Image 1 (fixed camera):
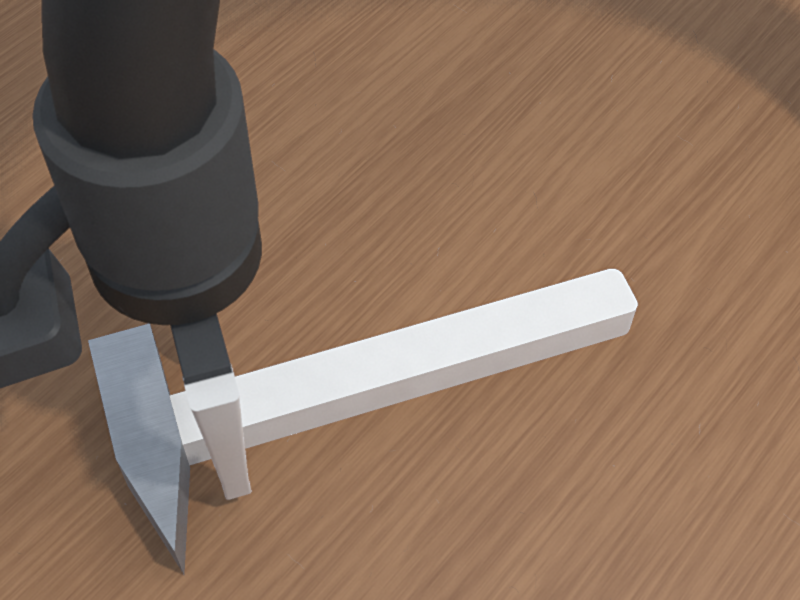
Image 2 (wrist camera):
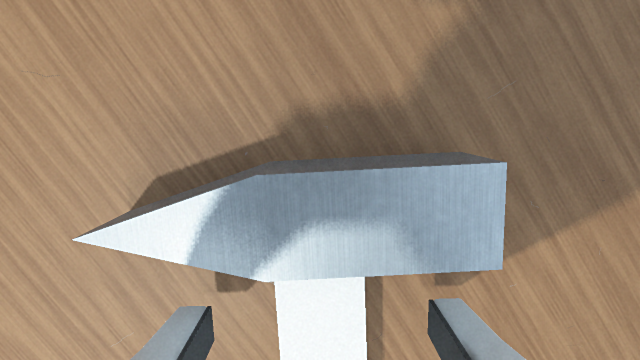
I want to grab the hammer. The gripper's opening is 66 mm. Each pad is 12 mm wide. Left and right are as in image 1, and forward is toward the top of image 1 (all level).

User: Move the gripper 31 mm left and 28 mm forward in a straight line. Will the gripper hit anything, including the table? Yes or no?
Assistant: Yes
